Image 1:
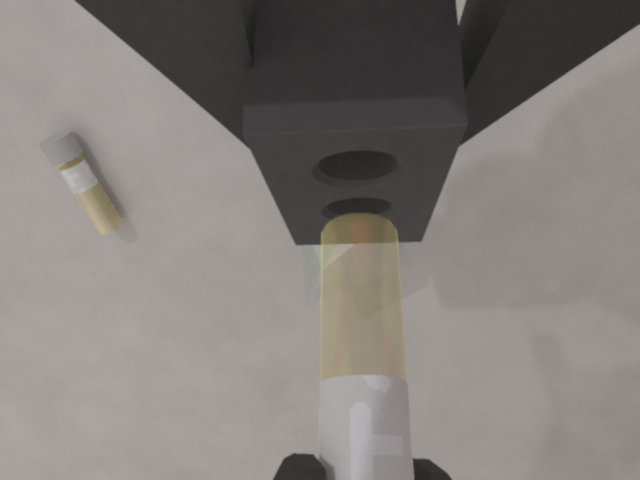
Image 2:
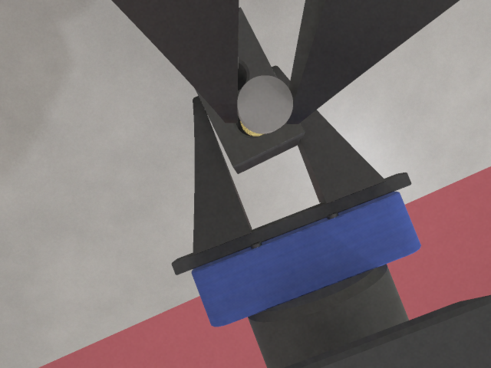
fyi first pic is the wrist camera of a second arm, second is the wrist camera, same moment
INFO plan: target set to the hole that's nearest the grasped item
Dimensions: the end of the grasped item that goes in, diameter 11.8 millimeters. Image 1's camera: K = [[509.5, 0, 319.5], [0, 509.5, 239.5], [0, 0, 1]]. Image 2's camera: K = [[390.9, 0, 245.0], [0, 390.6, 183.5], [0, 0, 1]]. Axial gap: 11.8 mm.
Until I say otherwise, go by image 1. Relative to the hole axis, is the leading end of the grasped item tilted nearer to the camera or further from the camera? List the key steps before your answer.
If it were straight, the grasped item would be seen about 73° from end-on
It's seen about 62° from end-on
Its back end leans 73 - 62 = 11° nearer to the camera, so its leading end points further from the camera
=> further

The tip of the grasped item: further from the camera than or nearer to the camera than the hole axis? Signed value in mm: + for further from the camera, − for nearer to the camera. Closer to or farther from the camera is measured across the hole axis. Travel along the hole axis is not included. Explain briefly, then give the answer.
Image 1: leading end at [358, 229], hole at [358, 171]
Image 2: leading end at [256, 120], hole at [252, 119]
Let g be the gap along the axis, d the offset away from image 1's camera, and s the offset to the right in image 1
s ≈ -0.2 mm
In image 1 it looks 9.1 mm out along the axis: 0.91 g + 0.41 d = 9.1
In image 2 it looks -0.9 mm out along the axis: 0.26 g + 0.93 d - 0.27 s = -0.9
Solving: g = 12.0 mm, d = -4.4 mm
=> -4.4
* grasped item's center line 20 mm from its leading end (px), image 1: [362, 356]
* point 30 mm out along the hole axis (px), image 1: [363, 349]
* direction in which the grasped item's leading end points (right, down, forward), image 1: [0.01, -0.89, 0.45]
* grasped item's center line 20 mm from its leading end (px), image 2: [259, 115]
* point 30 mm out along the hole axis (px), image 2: [248, 95]
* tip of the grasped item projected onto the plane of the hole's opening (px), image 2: [257, 128]
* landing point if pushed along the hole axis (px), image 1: [357, 160]
